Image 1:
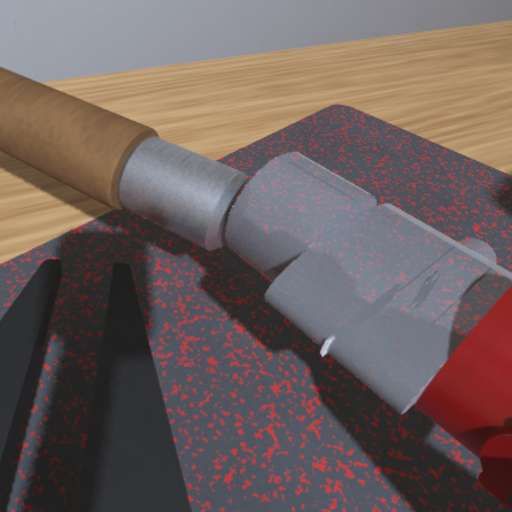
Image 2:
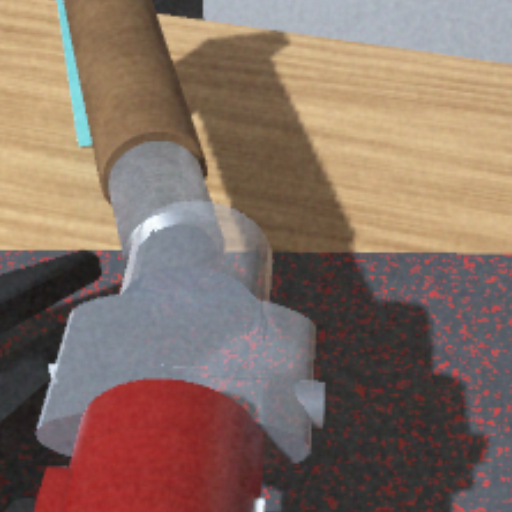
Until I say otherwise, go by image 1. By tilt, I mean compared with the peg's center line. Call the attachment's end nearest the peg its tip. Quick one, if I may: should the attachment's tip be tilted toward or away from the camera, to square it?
Toward
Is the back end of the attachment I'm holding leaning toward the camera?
Yes.
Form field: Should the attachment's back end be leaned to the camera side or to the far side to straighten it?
The back end should be leaned 13° to the far side.
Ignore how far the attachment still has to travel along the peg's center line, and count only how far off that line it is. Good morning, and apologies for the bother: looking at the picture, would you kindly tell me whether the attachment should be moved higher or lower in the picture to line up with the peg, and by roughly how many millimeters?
Lower, by 6 mm
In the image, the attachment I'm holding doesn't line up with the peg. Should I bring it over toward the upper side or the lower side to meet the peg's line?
lower
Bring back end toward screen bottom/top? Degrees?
Toward screen top, 10°
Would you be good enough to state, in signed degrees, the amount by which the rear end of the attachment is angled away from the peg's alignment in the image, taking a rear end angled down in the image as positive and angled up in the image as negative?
+10°
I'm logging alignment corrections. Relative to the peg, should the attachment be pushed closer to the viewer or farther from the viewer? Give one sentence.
It should be pushed closer to the viewer.
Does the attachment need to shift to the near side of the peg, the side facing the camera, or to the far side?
near
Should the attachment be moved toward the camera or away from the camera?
toward the camera
